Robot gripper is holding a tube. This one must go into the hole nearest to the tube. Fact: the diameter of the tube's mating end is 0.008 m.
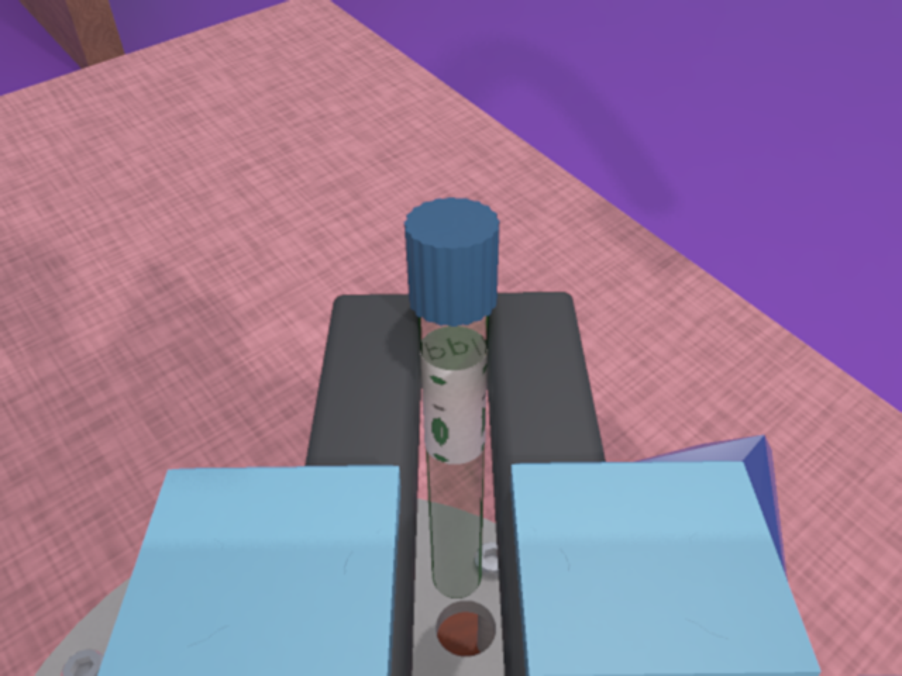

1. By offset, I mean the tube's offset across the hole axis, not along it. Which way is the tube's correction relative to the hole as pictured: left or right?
Right
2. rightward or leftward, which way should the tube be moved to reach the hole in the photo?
rightward
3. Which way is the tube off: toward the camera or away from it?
Away from the camera, 2 mm.
